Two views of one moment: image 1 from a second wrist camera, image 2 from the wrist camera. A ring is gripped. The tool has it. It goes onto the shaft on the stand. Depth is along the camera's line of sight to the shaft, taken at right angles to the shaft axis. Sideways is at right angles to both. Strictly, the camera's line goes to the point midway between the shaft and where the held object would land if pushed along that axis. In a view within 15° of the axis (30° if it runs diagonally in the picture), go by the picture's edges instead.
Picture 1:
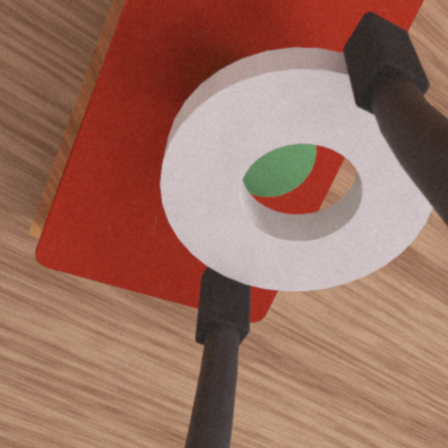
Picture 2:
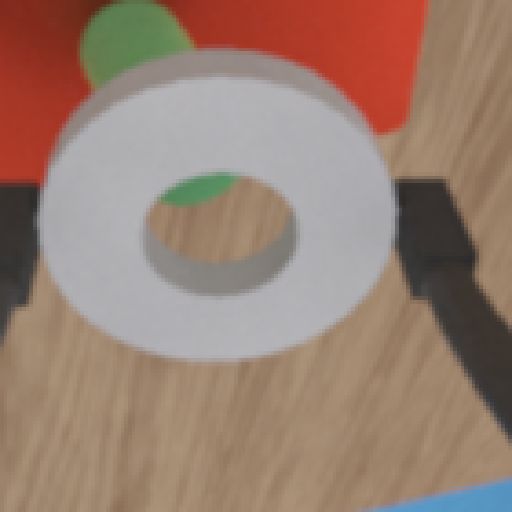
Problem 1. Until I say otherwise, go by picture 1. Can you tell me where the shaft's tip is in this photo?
(270, 153)

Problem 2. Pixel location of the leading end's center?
(299, 169)

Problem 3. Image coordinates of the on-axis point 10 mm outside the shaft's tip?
(278, 168)

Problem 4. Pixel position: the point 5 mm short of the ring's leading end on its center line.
(300, 183)

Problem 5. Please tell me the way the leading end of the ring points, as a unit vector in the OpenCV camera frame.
[-0.07, -0.63, 0.77]

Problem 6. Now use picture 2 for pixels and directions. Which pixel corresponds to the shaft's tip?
(195, 155)

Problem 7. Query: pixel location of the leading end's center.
(218, 204)

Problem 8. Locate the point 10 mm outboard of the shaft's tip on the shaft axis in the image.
(214, 188)

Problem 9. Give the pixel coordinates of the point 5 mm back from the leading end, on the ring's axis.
(219, 223)

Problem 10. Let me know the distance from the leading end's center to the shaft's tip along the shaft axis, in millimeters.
8.5

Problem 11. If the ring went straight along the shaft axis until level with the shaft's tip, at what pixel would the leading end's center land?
(201, 176)

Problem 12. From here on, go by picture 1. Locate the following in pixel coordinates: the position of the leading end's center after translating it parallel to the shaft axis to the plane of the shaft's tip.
(291, 156)

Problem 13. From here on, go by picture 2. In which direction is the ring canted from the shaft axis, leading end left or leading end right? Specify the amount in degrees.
15 degrees right

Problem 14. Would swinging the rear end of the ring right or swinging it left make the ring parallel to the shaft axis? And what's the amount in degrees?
15 degrees right

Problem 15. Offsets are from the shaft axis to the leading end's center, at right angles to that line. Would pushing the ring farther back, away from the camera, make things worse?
Yes

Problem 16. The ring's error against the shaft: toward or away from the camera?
Away

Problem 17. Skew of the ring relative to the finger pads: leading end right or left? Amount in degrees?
0 degrees

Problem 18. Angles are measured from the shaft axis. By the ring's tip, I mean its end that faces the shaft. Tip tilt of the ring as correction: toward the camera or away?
As correction, the tip should be tilted 9° toward the camera.

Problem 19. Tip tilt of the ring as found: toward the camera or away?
As found, the tip is tilted 9° away from the camera.
